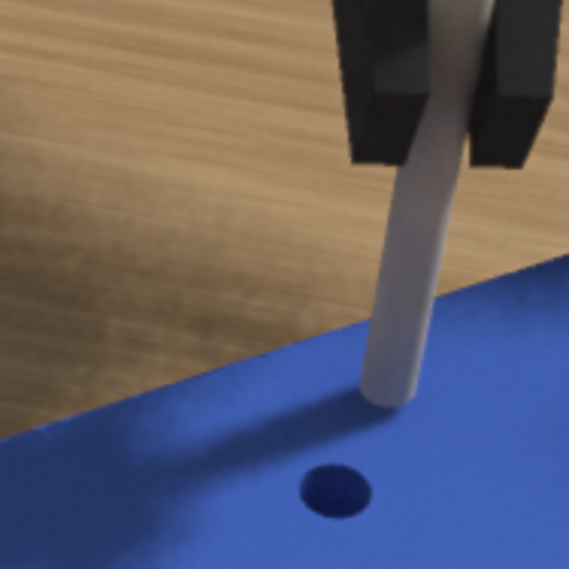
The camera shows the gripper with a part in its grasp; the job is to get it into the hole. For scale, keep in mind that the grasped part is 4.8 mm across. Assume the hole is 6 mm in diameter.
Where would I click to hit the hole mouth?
(335, 491)

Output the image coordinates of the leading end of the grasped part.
(386, 389)

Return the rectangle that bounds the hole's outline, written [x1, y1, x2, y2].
[298, 463, 371, 518]

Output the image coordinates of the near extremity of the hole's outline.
(330, 518)

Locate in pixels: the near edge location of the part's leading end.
(383, 410)

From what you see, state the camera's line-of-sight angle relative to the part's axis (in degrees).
44

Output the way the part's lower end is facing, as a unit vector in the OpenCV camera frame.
[-0.01, 0.59, 0.81]

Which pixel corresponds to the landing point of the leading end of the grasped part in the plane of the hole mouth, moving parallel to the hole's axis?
(385, 399)

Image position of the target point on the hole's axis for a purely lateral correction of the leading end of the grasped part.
(336, 481)

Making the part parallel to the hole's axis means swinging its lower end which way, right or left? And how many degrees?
0°

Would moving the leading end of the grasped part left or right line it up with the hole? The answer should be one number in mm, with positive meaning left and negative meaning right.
2.7

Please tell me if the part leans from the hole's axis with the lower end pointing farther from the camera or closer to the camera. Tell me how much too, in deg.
0°

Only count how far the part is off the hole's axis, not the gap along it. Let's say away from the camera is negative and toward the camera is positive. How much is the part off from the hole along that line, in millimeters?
-11.2 mm

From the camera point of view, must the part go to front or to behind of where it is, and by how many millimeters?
To front, 11.2 mm
